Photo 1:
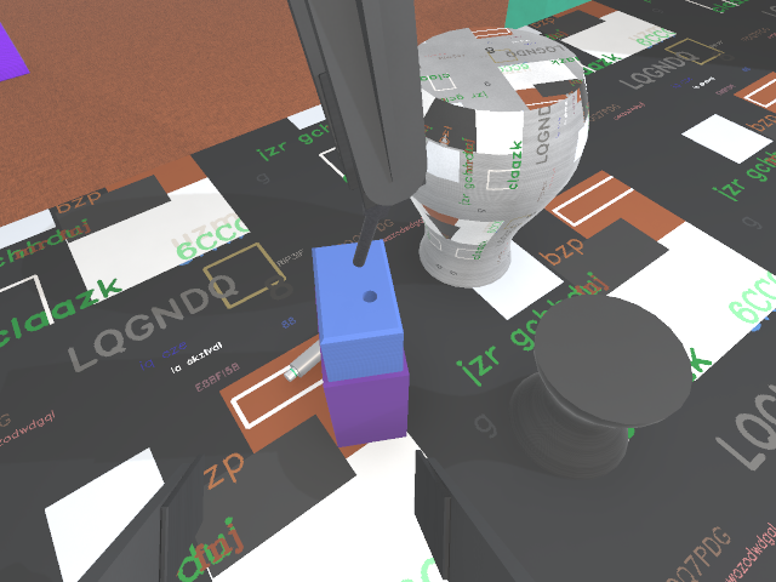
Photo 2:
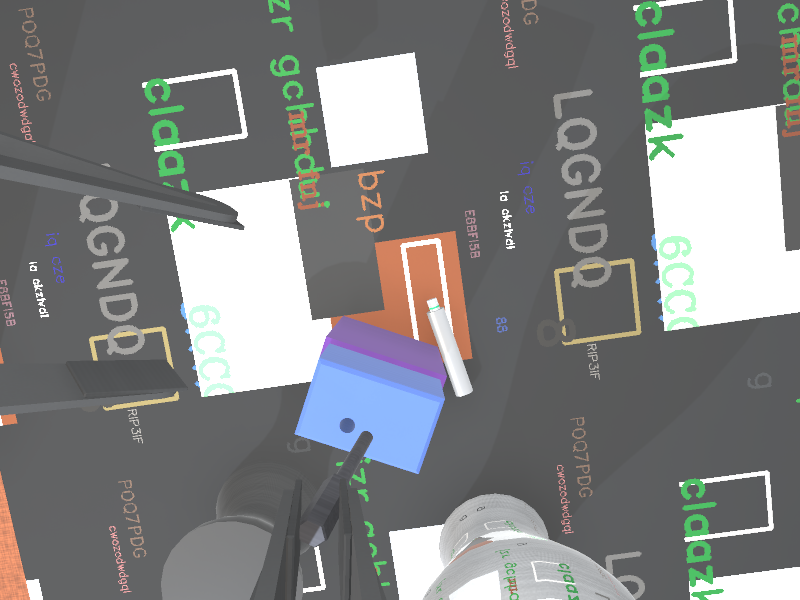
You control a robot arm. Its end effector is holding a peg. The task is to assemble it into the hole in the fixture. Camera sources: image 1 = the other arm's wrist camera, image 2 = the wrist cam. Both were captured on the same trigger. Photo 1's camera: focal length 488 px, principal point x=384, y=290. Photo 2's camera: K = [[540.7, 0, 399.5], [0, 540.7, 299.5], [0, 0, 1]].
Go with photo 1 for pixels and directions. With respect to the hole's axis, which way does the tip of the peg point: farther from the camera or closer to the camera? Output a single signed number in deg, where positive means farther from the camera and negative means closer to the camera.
+8
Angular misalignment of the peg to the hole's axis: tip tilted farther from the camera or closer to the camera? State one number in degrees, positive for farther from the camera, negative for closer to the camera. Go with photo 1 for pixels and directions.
+8
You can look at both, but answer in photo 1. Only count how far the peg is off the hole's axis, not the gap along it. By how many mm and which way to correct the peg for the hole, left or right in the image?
3 mm right
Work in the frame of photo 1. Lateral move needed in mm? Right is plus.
3 mm
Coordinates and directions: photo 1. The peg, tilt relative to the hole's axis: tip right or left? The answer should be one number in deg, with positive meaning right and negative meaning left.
-13
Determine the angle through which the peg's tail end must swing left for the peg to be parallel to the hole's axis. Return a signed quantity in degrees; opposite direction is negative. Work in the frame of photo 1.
+13
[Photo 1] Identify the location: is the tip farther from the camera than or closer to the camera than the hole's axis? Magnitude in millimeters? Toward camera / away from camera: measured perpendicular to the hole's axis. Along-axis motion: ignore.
Farther, 8 mm
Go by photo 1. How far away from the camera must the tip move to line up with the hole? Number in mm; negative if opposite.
-8
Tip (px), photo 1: x=358, y=262
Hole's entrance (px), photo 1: x=369, y=296
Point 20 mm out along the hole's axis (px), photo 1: x=367, y=262
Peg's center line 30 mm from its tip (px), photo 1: x=373, y=212
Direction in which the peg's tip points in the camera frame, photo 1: [-0.22, 0.51, 0.83]
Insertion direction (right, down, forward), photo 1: [0.02, 0.63, 0.78]
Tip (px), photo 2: x=366, y=436
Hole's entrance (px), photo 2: x=347, y=425
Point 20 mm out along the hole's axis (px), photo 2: x=341, y=445
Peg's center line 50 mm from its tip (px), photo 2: x=314, y=527
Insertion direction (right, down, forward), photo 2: [0.01, -0.11, 0.99]
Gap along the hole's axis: 12 mm
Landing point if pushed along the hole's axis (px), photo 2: x=368, y=425
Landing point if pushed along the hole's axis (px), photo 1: x=360, y=282
